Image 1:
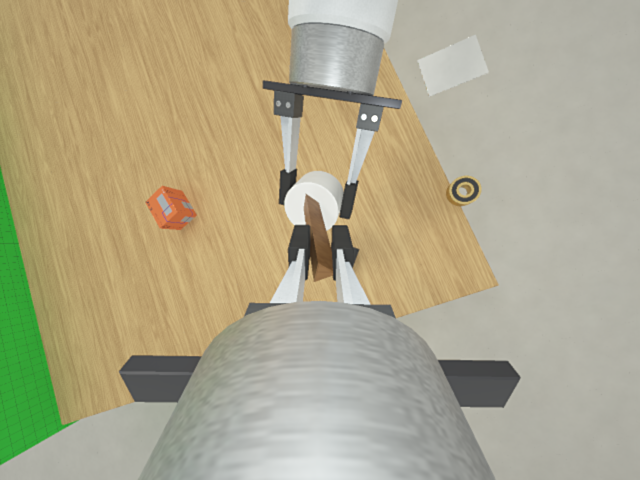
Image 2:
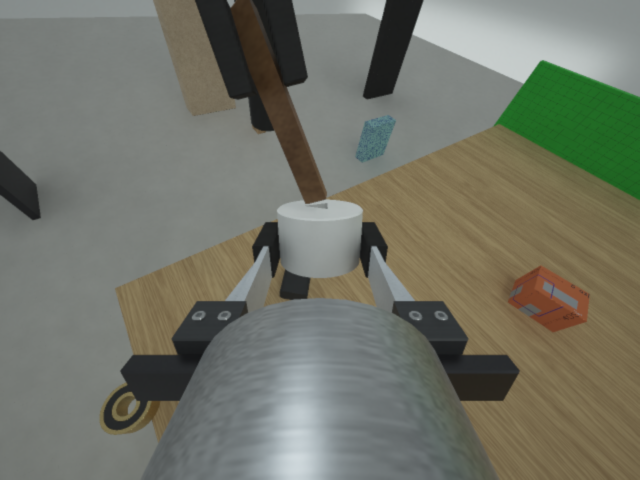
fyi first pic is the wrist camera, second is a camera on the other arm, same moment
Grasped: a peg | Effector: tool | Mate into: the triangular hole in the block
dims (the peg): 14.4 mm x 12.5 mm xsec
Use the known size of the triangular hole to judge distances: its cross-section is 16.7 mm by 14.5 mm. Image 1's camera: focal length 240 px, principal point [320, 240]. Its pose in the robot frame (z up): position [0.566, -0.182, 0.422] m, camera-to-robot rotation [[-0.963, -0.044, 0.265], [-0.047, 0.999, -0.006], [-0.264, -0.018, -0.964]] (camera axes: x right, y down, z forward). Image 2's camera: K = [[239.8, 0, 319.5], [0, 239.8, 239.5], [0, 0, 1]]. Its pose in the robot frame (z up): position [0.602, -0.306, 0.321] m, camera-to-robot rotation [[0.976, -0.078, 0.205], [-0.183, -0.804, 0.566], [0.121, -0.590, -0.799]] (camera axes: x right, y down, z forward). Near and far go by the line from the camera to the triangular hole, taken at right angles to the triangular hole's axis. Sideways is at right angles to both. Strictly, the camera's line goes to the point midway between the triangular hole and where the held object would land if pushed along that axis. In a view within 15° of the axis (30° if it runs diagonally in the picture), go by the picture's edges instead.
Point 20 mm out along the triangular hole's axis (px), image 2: [319, 171]
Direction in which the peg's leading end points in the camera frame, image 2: [0.37, 0.87, 0.33]
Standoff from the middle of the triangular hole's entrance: 7.1 mm
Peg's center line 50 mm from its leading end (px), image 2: [280, 100]
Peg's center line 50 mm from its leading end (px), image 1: [315, 234]
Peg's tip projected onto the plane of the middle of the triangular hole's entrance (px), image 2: [320, 212]
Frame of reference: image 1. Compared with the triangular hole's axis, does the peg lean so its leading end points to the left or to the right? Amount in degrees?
Left, 20°
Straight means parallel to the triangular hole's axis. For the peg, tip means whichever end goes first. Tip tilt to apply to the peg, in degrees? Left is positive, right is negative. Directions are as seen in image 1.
-20°
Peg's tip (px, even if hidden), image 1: [309, 201]
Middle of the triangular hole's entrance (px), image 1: [310, 214]
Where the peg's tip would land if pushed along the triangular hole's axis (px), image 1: [311, 197]
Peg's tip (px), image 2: [320, 199]
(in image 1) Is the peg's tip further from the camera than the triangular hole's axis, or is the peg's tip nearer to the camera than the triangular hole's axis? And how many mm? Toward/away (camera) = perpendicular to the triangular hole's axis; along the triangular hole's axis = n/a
Nearer, 14.7 mm
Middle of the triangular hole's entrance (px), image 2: [319, 205]
